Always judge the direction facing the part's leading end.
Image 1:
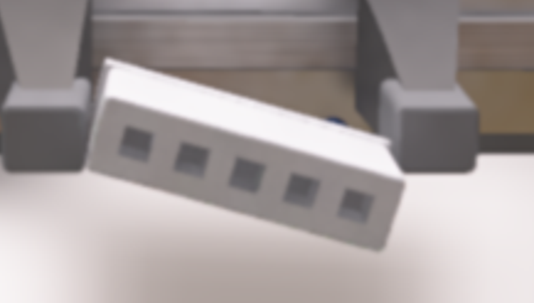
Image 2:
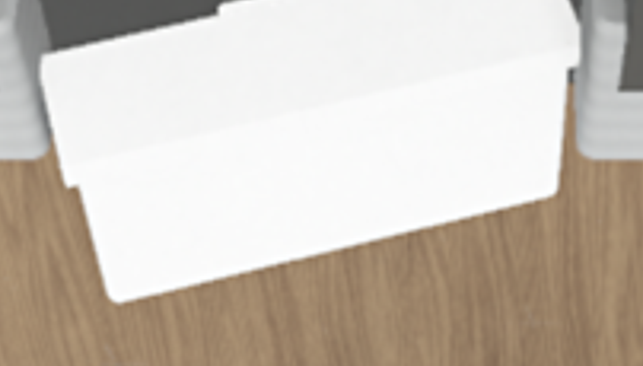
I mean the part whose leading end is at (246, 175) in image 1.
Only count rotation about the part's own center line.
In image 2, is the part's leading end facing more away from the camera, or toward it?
Away
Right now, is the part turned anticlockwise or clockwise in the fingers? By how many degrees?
16° clockwise
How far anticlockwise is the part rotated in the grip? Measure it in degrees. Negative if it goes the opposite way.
-16
